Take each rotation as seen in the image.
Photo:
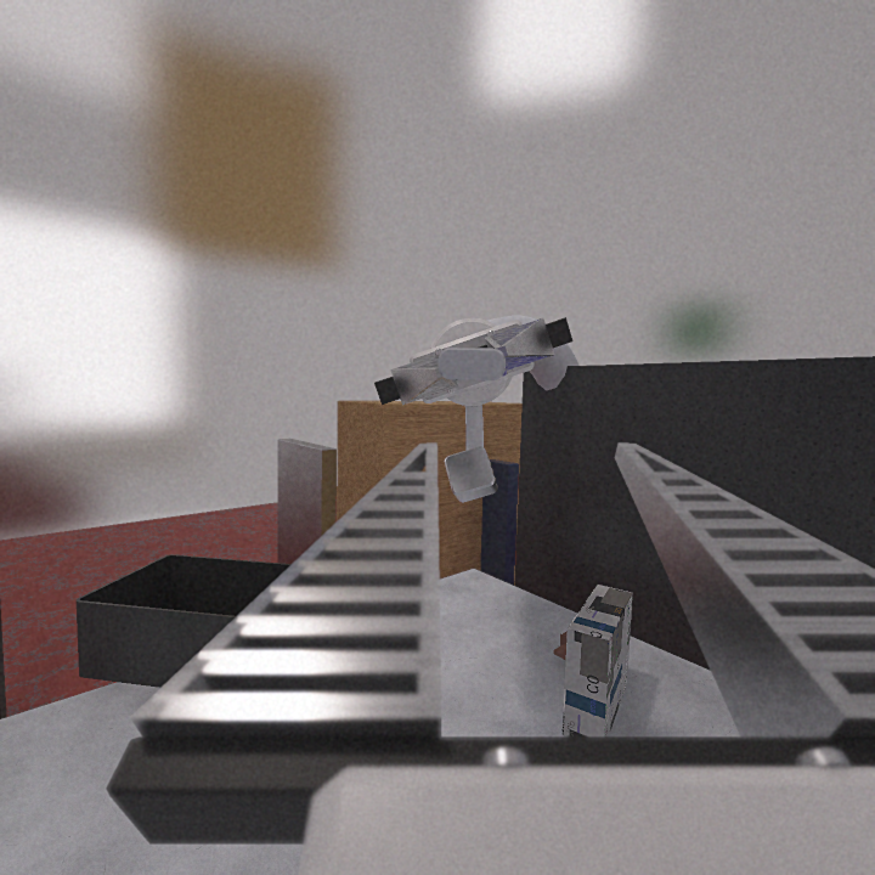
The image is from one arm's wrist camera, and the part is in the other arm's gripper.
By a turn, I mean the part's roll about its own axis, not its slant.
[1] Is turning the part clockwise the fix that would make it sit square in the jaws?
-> no

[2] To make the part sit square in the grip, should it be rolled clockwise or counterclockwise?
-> counterclockwise

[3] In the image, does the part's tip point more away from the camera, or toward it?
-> toward
